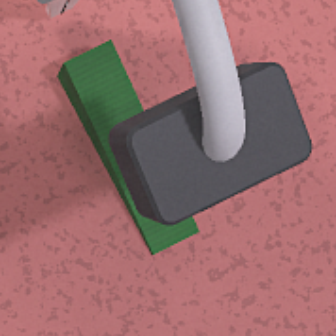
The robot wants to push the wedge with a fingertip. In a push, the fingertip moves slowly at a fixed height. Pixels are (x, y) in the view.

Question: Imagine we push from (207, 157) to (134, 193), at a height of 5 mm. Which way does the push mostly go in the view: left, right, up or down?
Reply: left

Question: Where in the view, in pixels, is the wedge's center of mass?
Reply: (117, 127)

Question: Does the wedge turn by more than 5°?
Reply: Yes
